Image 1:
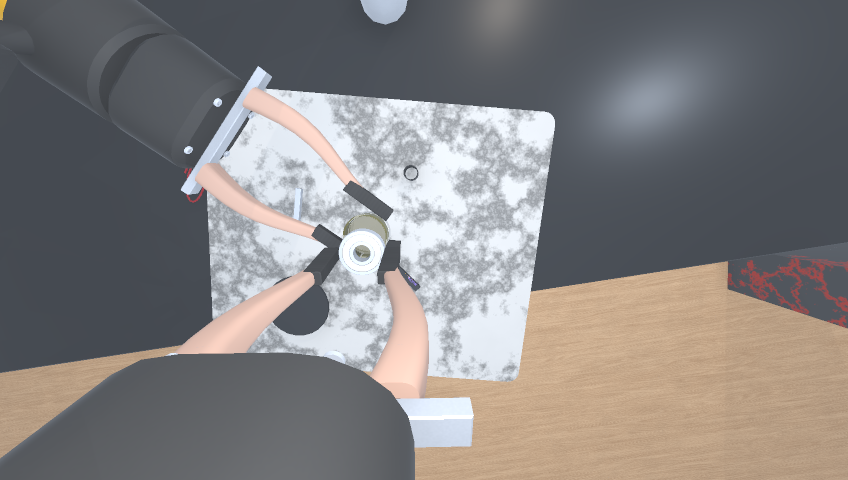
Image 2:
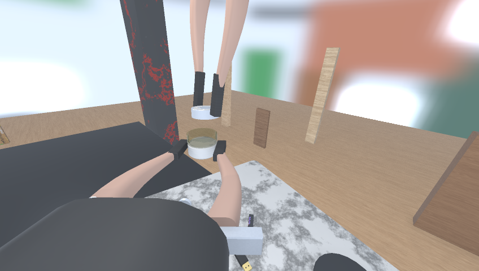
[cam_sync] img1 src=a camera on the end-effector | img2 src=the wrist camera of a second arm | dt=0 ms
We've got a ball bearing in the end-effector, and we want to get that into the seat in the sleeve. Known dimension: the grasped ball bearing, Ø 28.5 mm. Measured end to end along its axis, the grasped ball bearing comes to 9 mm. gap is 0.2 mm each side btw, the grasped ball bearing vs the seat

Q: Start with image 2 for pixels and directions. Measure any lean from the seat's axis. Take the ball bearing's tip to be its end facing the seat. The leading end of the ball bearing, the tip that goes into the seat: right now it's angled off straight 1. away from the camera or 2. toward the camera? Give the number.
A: 2

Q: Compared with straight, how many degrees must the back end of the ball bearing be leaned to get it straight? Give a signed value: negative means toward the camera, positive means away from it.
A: -4°

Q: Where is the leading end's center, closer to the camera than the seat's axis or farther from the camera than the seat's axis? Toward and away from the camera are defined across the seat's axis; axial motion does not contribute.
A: farther

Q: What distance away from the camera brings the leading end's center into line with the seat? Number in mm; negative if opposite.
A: -4.4
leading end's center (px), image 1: [363, 250]
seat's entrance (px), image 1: [365, 236]
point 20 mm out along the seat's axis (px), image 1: [359, 241]
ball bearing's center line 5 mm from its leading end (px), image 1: [362, 251]
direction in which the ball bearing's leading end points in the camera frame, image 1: [-0.07, -0.21, 0.98]
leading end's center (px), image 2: [205, 116]
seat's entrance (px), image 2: [202, 133]
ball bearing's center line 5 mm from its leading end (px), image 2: [205, 111]
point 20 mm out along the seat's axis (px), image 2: [201, 114]
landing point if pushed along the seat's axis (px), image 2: [206, 131]
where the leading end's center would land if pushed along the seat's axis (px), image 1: [368, 244]
